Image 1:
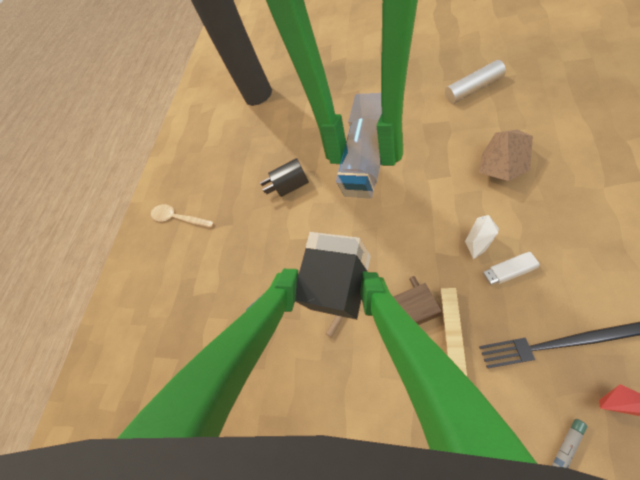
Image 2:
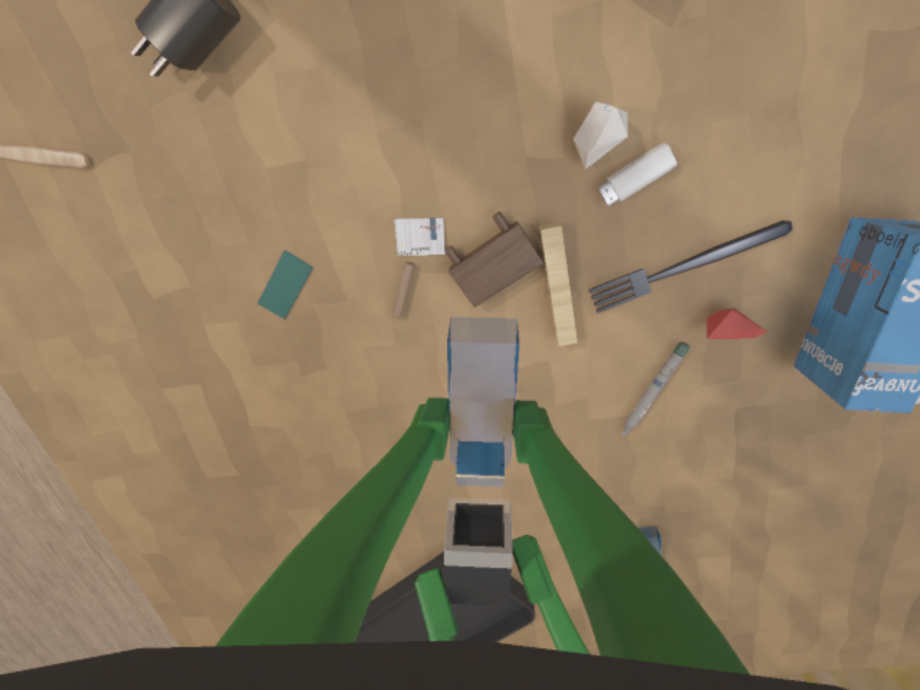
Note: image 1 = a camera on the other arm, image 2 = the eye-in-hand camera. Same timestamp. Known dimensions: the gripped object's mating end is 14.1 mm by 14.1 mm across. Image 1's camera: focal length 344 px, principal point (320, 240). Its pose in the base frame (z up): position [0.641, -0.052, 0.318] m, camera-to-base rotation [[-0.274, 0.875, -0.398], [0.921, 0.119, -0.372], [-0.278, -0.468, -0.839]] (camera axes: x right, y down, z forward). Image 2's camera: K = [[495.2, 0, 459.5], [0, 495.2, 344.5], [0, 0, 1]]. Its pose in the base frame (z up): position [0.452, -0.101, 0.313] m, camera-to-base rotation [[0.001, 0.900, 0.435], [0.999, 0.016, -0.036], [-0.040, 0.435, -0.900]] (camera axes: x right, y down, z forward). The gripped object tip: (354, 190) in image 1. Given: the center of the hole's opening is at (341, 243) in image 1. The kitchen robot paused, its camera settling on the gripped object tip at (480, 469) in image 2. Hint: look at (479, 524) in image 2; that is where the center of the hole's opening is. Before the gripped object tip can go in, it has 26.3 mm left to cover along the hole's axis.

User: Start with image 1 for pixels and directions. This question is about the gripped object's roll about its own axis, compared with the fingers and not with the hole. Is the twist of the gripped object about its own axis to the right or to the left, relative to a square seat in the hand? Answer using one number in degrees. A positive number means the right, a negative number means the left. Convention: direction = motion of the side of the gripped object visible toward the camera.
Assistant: 0.0
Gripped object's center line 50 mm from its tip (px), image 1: (374, 103)
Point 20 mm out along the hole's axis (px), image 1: (351, 203)
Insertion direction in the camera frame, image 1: [-0.24, 0.93, -0.30]
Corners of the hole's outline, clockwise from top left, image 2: (456, 504), (502, 505), (503, 545), (453, 543)
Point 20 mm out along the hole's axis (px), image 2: (479, 483)
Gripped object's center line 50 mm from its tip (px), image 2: (483, 332)
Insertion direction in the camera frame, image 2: [0.01, 0.84, 0.54]
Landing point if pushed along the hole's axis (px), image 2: (479, 524)
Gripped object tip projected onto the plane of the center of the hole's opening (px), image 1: (341, 243)
